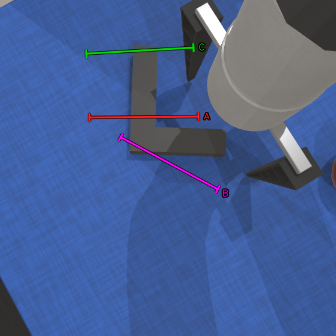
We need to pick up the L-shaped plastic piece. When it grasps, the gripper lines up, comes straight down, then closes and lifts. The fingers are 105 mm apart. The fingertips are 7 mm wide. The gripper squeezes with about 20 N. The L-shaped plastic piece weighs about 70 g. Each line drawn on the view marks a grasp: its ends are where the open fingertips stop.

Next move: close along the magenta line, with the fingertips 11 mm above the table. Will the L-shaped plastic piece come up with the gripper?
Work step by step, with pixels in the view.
Open fingertips: [120, 137] and [217, 189]
Way in: clear.
The fingers overlap it by 9 mm from their tips.
They only catch its edge, so the first finger pushes it aside.
Answer: No
